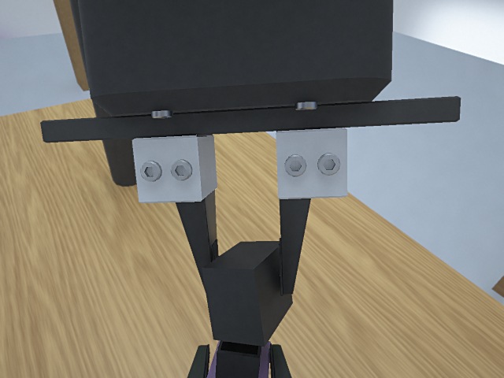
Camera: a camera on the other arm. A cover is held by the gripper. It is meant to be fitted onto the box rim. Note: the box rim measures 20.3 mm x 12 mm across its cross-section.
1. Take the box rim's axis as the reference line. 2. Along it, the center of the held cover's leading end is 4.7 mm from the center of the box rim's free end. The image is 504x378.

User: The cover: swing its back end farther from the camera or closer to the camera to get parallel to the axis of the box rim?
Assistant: Closer

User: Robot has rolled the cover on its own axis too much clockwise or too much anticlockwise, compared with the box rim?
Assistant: clockwise

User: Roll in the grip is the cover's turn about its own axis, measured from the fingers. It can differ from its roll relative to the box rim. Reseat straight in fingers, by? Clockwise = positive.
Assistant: -19°

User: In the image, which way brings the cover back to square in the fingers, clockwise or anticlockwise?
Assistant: anticlockwise

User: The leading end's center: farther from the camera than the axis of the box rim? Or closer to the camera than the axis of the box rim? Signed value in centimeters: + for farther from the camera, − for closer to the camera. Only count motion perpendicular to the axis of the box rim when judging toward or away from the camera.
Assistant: 0.0

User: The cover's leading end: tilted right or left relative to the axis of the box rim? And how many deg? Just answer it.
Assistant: Right, 12°

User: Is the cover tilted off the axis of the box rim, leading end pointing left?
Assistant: No

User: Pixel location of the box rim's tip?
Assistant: (242,333)

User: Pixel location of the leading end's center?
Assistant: (256,320)

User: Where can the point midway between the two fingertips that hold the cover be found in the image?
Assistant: (249,291)

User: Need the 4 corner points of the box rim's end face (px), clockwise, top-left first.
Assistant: (228,313), (264,317), (259,358), (216,352)

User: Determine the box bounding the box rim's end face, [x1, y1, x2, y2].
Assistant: [216, 313, 264, 358]

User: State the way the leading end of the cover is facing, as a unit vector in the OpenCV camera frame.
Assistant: [0.14, 0.98, 0.11]

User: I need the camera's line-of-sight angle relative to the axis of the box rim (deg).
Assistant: 57°

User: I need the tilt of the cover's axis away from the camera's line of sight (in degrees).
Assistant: 62°

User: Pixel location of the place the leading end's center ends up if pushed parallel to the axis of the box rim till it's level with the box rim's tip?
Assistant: (255,334)
